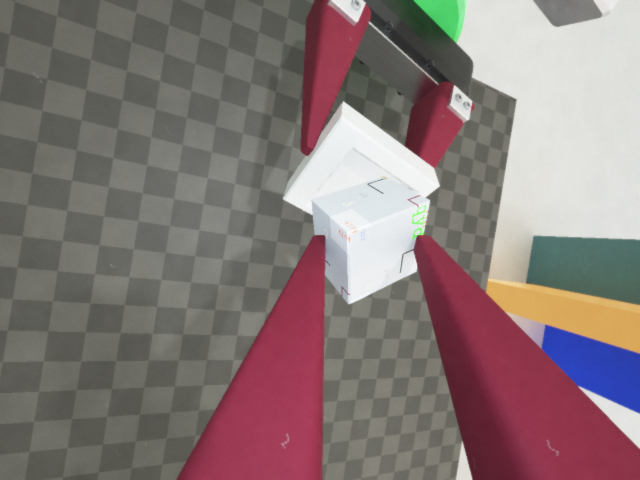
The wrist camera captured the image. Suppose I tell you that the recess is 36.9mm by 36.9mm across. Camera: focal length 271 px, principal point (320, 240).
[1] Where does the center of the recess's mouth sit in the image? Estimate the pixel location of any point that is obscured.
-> (359, 198)

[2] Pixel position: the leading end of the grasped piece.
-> (349, 222)

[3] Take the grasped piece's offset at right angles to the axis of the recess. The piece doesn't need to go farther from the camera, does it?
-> Yes, it does.

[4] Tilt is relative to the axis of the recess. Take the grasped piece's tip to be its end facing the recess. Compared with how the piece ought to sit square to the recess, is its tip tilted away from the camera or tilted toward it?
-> Away from the camera

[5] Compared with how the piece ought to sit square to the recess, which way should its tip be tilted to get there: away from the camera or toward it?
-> Toward it

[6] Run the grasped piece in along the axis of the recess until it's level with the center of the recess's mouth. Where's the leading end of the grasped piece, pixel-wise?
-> (350, 188)

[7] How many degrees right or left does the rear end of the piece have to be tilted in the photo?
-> 34° left.

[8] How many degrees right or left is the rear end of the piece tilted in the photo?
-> 34° right.

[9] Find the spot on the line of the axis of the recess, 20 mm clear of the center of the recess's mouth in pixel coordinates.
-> (359, 226)

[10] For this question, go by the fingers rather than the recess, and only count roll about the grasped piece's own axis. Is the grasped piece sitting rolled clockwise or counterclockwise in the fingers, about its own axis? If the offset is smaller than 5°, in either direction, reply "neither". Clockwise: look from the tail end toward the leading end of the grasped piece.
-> neither

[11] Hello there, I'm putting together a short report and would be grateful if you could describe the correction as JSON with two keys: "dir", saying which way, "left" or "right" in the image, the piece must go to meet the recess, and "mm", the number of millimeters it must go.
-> {"dir": "right", "mm": 5}

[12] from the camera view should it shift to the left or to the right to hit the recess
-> to the right

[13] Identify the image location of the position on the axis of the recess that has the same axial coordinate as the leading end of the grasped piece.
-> (359, 233)

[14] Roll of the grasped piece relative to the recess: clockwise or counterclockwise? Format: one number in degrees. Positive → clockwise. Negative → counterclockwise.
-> -35

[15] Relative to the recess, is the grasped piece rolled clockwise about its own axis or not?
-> no
